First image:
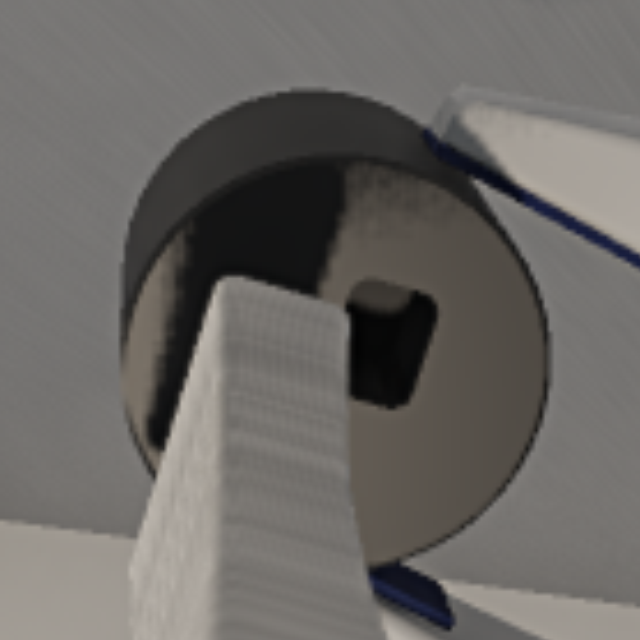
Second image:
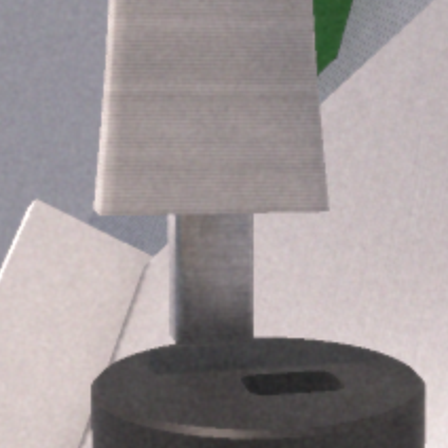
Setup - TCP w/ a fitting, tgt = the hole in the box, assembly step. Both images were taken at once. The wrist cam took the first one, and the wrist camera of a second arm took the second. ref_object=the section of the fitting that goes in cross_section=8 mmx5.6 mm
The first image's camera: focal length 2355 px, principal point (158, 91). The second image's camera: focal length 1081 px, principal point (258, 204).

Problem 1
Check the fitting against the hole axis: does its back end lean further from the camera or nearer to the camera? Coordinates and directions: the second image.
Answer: Further

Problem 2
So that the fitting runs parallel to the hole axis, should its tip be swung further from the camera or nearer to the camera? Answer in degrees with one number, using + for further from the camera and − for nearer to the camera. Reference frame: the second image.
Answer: 3

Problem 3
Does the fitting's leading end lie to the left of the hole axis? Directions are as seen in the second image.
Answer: Yes

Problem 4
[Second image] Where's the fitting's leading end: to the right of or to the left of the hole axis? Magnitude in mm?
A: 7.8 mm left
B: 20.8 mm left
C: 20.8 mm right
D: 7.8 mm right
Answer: A

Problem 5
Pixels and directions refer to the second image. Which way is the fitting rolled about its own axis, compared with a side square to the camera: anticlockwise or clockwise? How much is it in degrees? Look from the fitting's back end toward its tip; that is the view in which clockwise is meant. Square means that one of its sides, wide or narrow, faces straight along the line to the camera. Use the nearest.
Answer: Anticlockwise, 10°

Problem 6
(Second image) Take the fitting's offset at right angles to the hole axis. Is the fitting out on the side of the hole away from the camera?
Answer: Yes
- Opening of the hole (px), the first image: (381, 344)
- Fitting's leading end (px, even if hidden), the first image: (238, 396)
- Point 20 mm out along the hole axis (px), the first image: (411, 428)
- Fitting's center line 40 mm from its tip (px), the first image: (238, 591)
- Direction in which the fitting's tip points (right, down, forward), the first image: [0.03, -0.14, 0.99]
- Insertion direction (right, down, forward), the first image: [-0.01, -0.17, 0.99]
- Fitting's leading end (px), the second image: (211, 338)
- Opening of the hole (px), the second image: (292, 382)
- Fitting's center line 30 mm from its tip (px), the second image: (210, 35)
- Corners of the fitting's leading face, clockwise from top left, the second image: (167, 334), (244, 330), (256, 341), (175, 345)
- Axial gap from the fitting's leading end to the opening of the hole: 2.4 mm
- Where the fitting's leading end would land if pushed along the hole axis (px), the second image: (211, 360)
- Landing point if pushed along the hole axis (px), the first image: (237, 386)
